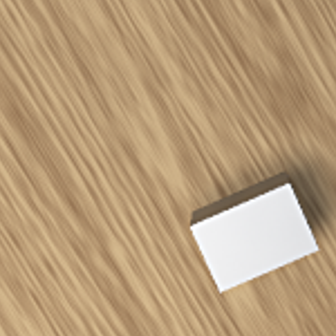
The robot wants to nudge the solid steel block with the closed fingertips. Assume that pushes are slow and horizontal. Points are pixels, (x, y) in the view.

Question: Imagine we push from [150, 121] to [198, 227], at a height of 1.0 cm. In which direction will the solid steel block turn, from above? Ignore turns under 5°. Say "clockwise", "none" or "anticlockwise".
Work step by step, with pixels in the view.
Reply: In the view, it goes mostly down.
The center of mass is at [253, 230].
The push's line passes left of the center of mass.
Pushing down, left of the center of mass, turns it counterclockwise.
Answer: anticlockwise
